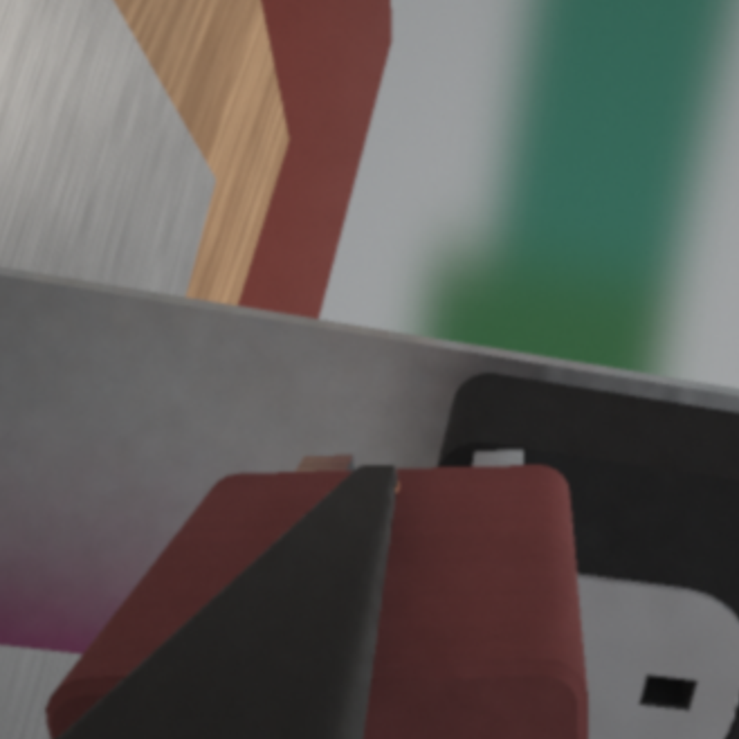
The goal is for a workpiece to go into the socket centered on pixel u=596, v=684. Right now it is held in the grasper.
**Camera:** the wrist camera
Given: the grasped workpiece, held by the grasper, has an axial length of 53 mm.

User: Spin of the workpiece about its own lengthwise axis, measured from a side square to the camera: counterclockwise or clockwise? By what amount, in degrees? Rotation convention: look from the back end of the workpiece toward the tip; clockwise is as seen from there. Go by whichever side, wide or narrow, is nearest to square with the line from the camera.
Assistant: Counterclockwise, 18 deg
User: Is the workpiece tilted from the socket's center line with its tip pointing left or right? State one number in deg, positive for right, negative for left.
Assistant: 0
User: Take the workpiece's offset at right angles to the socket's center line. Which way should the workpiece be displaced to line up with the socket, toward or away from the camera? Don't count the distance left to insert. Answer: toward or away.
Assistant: away
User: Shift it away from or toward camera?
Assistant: Away
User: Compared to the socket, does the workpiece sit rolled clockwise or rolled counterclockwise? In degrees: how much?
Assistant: Counterclockwise, 11 deg
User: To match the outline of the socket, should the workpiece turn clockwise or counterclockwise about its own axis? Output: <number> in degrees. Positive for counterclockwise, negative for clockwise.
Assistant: -11
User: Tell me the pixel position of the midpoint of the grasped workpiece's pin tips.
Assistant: [415, 465]
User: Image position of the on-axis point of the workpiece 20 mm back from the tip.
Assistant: [393, 543]
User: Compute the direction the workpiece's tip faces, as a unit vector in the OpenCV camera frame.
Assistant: [-0.07, -0.32, 0.94]
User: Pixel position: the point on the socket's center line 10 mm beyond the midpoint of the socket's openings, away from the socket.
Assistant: [601, 733]
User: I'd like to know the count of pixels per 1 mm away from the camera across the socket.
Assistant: 5.6
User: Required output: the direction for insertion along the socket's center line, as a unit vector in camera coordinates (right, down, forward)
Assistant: [-0.07, -0.32, 0.94]
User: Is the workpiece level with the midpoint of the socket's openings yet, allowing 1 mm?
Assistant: Yes
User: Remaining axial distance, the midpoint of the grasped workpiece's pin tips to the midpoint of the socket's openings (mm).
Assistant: 0.1 mm
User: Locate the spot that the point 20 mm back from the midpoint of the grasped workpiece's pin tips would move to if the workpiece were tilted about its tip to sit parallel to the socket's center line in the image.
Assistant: [393, 543]
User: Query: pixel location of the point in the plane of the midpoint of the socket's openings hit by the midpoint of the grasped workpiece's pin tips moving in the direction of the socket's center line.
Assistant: [416, 465]
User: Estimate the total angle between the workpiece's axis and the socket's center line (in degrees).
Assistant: 0 deg
